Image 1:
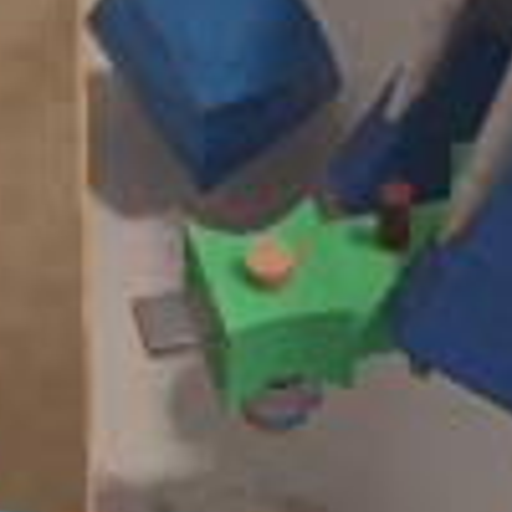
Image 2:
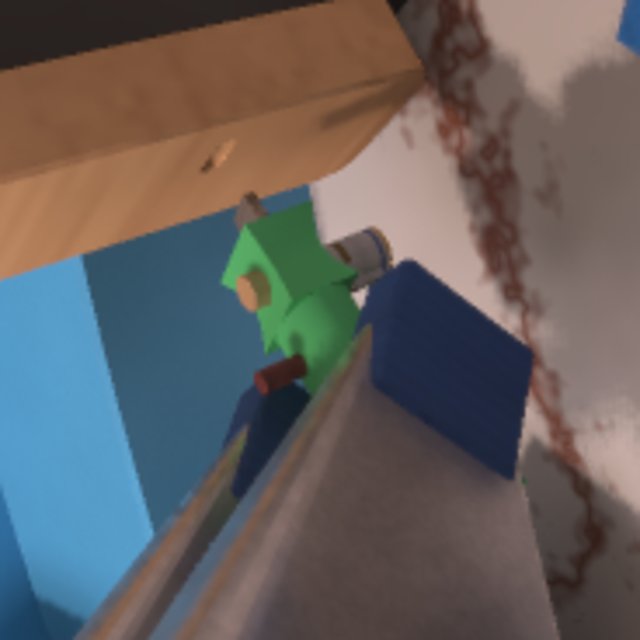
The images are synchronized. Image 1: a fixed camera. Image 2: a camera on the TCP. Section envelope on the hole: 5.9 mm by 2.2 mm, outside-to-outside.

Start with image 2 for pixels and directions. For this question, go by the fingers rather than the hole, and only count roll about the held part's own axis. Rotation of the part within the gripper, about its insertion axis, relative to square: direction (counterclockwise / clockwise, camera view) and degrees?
counterclockwise, 20.1°

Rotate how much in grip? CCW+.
-20.1°

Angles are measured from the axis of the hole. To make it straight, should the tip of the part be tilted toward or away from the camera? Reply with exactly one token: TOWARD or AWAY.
TOWARD

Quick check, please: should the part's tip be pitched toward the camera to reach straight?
Yes

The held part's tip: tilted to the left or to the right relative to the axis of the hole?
left

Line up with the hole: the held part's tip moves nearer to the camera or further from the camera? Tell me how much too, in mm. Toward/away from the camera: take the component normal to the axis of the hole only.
3 mm nearer

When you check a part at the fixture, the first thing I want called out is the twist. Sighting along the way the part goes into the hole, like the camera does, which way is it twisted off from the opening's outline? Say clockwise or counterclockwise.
counterclockwise

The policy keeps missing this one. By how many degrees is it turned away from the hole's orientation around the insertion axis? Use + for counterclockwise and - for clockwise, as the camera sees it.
6.4°

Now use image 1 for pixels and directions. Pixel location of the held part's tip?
[140, 329]

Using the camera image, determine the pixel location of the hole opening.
[64, 295]

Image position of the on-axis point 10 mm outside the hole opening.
[205, 282]

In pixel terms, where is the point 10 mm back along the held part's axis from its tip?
[277, 303]

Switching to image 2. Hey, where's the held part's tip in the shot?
[243, 205]

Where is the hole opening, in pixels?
[217, 156]

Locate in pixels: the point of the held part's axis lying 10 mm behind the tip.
[291, 283]

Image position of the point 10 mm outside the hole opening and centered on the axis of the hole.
[261, 240]

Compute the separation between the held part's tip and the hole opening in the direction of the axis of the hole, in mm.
5

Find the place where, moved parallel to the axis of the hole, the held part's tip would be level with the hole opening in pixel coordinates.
[222, 164]

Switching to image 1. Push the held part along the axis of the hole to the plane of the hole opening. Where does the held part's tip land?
[69, 336]

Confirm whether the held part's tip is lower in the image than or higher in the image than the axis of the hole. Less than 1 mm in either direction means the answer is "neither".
lower

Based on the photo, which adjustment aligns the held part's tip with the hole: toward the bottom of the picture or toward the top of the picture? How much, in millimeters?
3 mm up

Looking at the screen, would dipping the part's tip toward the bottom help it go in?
No

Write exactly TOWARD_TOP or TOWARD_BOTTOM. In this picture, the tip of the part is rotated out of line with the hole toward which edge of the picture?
TOWARD_BOTTOM
